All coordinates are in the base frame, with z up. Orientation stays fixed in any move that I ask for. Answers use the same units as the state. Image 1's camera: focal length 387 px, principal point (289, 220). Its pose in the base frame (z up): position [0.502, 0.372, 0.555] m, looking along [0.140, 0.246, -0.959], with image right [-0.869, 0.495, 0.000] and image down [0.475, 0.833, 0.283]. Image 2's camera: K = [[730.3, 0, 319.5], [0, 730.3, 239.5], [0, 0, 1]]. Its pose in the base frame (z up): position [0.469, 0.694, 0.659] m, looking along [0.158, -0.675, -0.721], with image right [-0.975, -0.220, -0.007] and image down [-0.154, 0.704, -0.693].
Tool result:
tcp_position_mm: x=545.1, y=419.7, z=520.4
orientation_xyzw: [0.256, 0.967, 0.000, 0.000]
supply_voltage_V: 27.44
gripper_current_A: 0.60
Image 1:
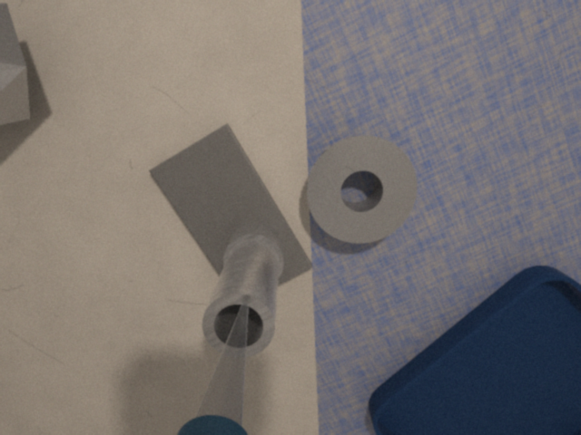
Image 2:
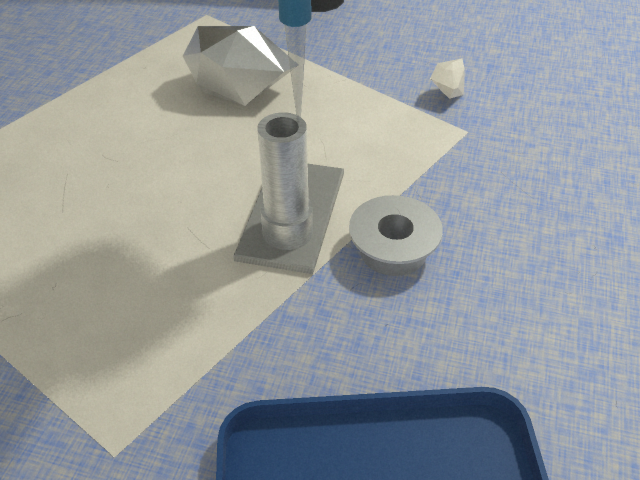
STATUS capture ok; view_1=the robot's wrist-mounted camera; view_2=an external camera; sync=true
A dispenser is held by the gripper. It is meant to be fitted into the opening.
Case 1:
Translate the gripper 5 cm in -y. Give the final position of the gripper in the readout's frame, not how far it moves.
x=545.1, y=369.7, z=520.4

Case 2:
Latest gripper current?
0.60 A

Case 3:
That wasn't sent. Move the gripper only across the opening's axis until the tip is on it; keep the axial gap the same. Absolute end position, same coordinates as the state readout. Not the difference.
x=551.8, y=426.2, z=520.4
